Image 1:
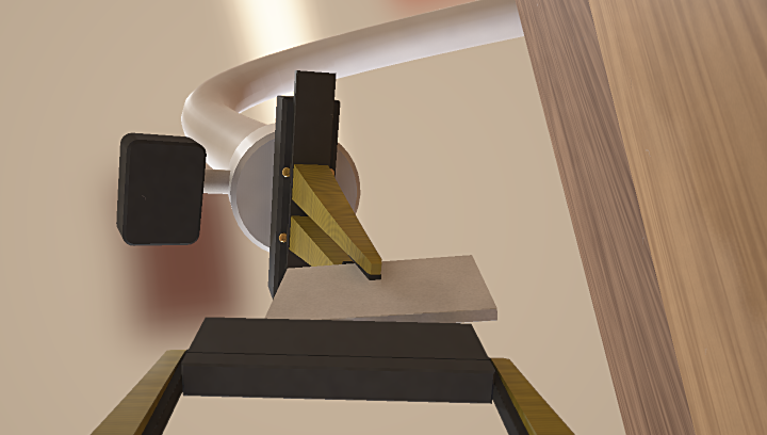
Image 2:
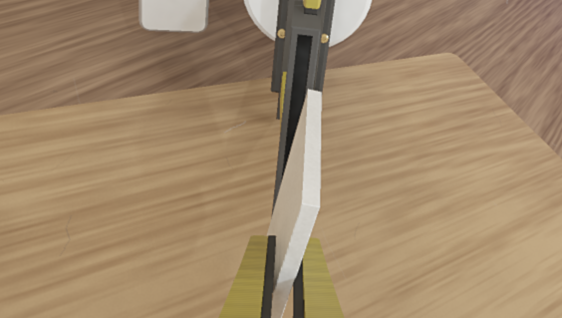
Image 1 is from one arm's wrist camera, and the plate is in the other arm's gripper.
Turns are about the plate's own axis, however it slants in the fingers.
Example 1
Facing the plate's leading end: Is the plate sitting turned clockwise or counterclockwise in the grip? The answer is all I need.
Counterclockwise
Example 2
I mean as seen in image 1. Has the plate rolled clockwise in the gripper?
No
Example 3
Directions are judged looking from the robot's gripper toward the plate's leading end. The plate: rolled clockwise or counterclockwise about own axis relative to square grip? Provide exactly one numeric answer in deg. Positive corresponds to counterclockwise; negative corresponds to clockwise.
-10
